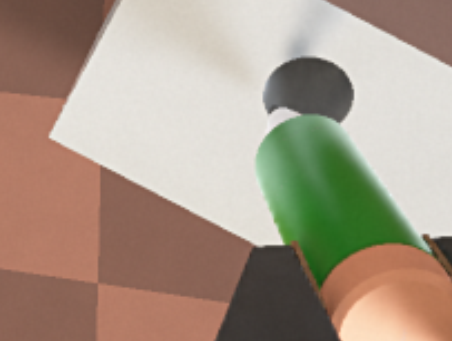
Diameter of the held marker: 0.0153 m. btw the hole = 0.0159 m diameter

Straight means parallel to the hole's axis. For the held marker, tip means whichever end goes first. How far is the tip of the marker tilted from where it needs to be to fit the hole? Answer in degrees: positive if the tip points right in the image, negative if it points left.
-12°
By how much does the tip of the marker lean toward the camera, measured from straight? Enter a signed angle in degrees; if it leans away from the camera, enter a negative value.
-17°
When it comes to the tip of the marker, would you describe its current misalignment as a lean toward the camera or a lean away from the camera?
Away
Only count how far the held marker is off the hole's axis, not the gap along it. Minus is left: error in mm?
-5.1 mm
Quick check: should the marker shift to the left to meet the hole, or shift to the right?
It should shift to the right.
